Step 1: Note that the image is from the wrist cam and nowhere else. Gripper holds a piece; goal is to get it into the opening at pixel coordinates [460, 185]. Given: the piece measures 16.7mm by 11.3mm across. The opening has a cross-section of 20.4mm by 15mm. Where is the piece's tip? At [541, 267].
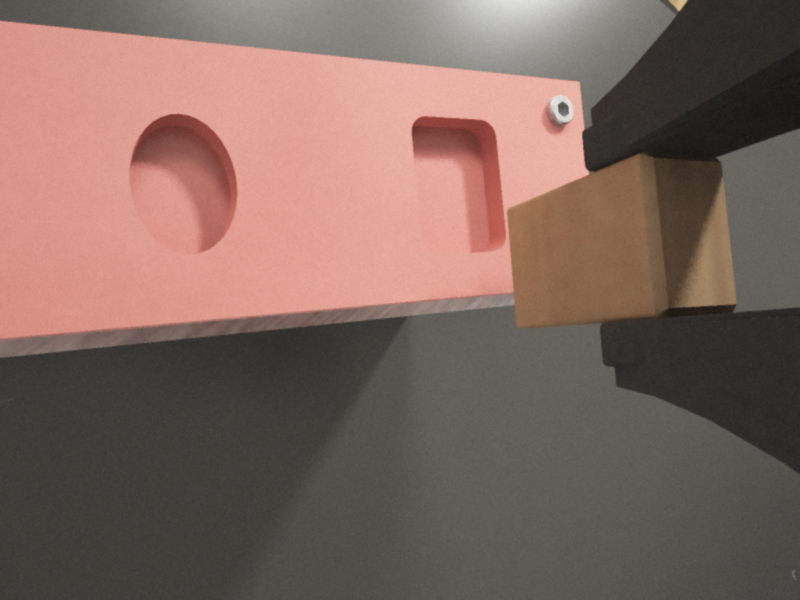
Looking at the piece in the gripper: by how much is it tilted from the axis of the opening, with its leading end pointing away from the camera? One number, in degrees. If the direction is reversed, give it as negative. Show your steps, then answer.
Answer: Leading end at [541, 267]
20 mm back along its center line: [651, 242]
If it were straight, that would be at [659, 248]
The difference has a component of 6.1 px towards the camera
At about 6.45 px/mm, that's 6.1 / 6.45 = 0.9 mm
Its rear end leans asin(0.9 / 20) = 3° that way, so its leading end points away from the camera
Answer: 3
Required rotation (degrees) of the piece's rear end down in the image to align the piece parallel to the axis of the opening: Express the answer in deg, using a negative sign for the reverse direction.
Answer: 3
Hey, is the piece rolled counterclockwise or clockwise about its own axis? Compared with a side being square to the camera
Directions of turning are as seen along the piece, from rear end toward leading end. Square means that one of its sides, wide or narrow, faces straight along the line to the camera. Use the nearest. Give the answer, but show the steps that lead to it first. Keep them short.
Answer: Across its leading end, its midline runs from [537, 215] to [546, 321]
Square to the camera, that would run from [530, 215] to [553, 319]
So it's rolled about 10° clockwise
Answer: Clockwise
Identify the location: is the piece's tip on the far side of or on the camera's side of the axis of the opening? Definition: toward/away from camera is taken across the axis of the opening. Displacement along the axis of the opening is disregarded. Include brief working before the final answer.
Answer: Leading end at [541, 267], opening at [460, 185]
Gap along the axis ≈ 9.2 mm
Pushed straight in, it lands at [503, 274]
Its miss has a component of 17.7 px away from the camera
Scale that way ≈ 5.45 px/mm
Offset = 17.7 / 5.45 = 3.2 mm
Answer: Far side
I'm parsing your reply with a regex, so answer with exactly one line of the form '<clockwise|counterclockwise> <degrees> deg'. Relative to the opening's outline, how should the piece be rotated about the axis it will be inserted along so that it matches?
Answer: counterclockwise 3 deg
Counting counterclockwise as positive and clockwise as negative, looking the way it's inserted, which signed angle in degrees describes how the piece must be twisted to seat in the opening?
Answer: 3°
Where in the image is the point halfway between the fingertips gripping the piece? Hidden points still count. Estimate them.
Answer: [632, 246]
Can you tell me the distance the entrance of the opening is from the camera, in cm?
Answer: 9.3 cm
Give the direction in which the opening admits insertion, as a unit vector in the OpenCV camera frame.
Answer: [-0.44, 0.06, 0.90]
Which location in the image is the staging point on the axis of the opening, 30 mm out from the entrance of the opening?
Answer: [610, 120]
